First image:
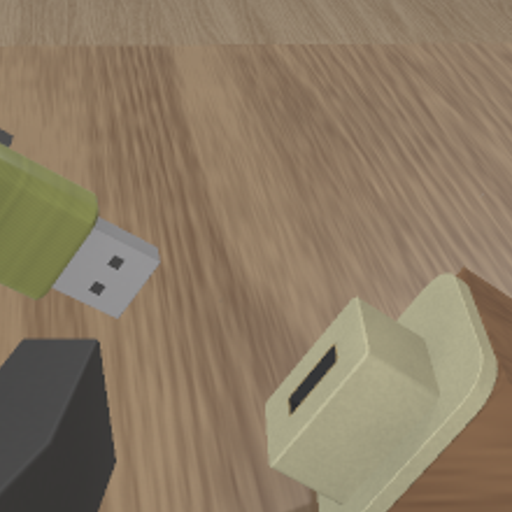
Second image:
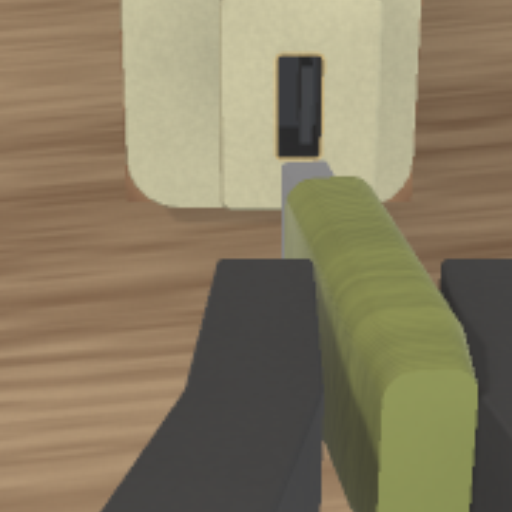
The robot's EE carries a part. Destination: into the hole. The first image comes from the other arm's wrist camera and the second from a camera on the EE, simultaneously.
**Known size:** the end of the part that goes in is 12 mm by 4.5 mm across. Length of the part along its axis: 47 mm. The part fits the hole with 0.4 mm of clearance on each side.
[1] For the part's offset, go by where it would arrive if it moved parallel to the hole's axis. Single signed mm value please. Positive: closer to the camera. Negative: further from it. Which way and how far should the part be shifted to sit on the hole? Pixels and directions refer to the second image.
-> 1.0
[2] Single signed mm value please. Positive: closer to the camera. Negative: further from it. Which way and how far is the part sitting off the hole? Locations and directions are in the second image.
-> -1.0
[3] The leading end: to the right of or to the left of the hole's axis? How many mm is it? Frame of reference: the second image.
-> 0.8 mm left
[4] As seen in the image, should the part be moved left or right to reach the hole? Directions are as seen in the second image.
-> Right
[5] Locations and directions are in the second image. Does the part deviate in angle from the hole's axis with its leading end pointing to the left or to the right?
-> left
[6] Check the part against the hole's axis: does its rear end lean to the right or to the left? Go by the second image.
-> right
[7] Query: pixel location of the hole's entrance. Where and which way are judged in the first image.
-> (312, 379)
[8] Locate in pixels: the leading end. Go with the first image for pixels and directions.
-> (138, 283)
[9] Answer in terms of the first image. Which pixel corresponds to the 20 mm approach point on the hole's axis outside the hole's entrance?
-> (209, 319)
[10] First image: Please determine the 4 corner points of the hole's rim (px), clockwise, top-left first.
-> (334, 343), (337, 360), (290, 415), (288, 398)
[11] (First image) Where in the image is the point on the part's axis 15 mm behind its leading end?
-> (49, 239)
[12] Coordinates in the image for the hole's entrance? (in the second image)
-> (299, 107)
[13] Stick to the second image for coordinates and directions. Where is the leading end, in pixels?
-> (303, 217)
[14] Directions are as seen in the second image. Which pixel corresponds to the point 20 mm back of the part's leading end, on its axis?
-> (345, 302)
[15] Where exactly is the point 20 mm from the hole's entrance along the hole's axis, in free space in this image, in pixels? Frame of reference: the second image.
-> (305, 165)
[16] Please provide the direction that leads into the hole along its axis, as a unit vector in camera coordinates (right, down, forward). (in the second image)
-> [0.00, -0.43, 0.90]
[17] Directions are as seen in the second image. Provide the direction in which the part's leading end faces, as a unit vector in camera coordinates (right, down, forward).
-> [-0.15, -0.42, 0.90]
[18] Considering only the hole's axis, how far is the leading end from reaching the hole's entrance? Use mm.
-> 32.2 mm
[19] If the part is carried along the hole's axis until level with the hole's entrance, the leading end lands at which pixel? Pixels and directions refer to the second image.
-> (293, 115)
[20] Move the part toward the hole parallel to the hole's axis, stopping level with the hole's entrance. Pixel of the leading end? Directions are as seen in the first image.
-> (308, 382)
